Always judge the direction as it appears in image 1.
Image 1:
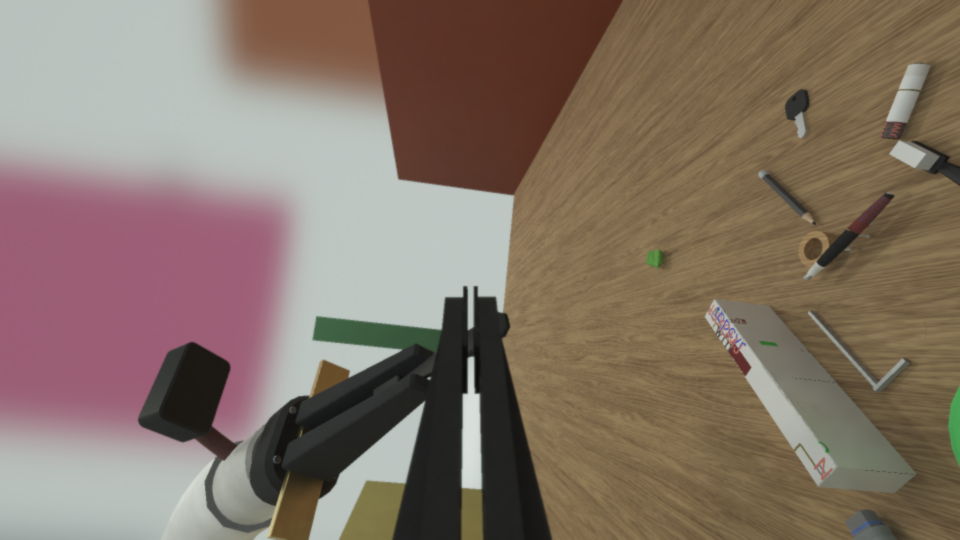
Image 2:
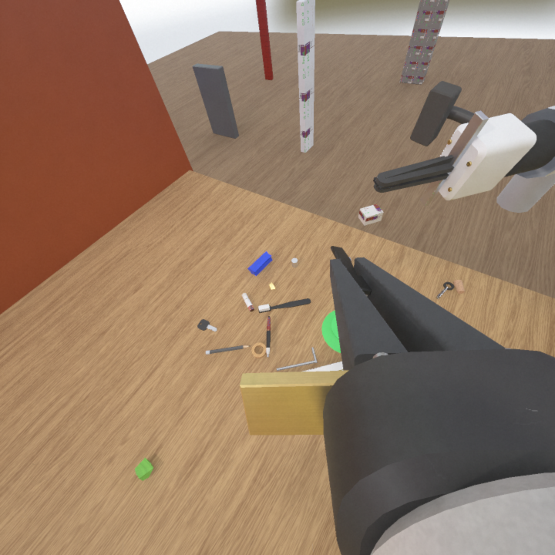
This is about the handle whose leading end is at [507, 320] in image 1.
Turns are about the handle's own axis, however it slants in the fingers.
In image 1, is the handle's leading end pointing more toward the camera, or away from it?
Toward
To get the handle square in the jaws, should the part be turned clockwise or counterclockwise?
Clockwise
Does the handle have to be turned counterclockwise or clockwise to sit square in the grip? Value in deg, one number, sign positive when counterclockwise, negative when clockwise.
-15
